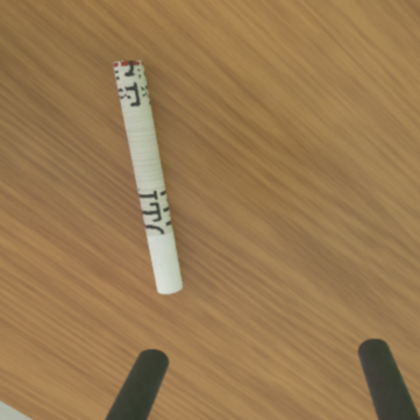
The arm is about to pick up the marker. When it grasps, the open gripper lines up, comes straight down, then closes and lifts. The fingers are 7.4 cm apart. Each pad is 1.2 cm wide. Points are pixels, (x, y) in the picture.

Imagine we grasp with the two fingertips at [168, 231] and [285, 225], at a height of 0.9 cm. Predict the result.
A finger hits the marker on the way in.
